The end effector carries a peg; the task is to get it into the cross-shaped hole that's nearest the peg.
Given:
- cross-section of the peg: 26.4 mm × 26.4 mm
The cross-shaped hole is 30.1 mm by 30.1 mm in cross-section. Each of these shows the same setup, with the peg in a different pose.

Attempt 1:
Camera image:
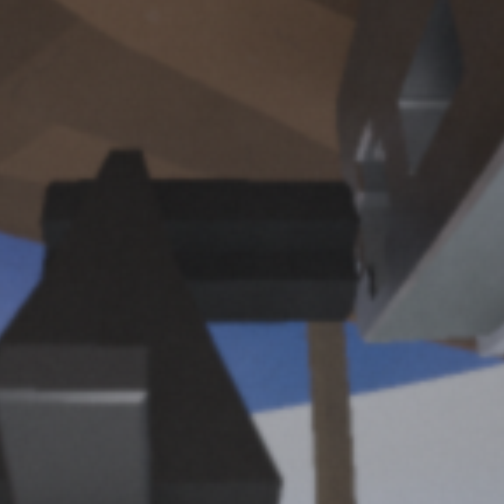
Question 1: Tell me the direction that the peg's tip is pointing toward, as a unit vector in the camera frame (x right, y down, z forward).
[1.00, 0.00, 0.00]

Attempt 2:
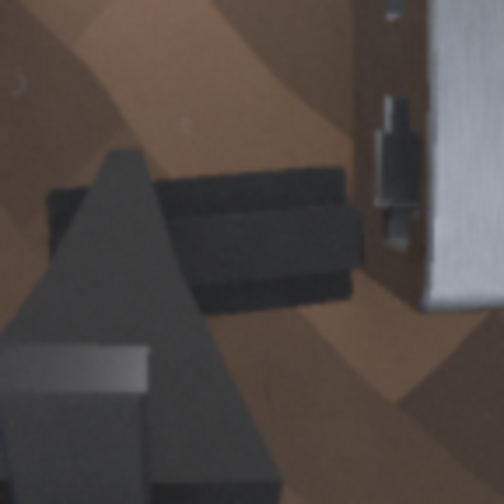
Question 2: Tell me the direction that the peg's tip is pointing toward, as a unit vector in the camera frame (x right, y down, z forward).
[0.99, -0.09, 0.10]

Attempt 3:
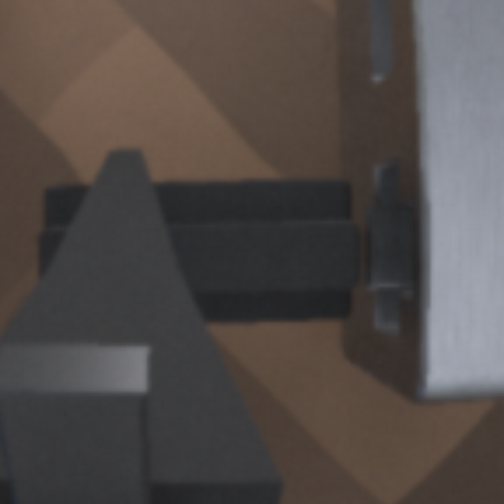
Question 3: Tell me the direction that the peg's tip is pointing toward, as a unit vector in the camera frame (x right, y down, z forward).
[1.00, -0.02, -0.02]
